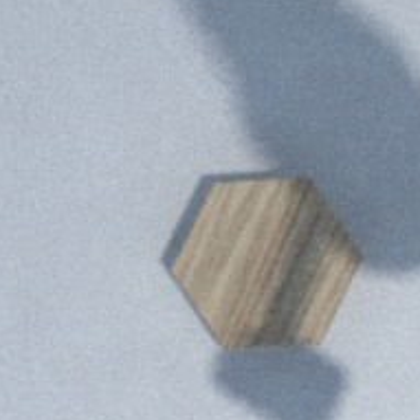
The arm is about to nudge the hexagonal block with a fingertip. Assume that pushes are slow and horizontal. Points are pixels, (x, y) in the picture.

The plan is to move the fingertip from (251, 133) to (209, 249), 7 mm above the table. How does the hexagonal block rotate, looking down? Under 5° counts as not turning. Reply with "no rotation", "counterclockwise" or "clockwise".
counterclockwise
